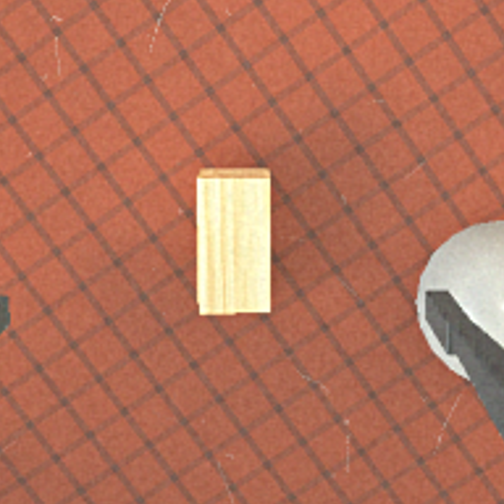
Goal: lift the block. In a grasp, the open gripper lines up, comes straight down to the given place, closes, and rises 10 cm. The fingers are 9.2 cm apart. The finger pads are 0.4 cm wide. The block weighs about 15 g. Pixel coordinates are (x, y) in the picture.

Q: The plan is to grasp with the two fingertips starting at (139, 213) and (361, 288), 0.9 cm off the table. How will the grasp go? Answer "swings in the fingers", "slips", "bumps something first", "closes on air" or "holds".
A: holds
